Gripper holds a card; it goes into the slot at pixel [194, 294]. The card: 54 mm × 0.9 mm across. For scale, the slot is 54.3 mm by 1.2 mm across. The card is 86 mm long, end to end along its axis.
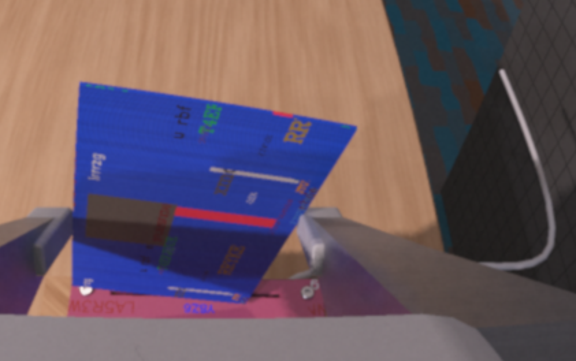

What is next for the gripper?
Swing the card's tail end 12.9 deg left and 3.6 deg to the far side, pivoting on its leading end. Shift the card 11.0 mm right and 2.3 mm to the far side. Then slide it straight in.
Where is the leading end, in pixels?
(159, 294)
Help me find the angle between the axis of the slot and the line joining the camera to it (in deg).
26.3
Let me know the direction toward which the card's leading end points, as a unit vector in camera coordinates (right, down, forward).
[-0.25, 0.53, 0.81]
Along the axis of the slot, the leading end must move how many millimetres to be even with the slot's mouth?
8.0 mm
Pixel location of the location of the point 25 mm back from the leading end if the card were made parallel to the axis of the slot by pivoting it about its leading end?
(150, 253)
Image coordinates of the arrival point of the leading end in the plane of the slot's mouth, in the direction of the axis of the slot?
(162, 305)
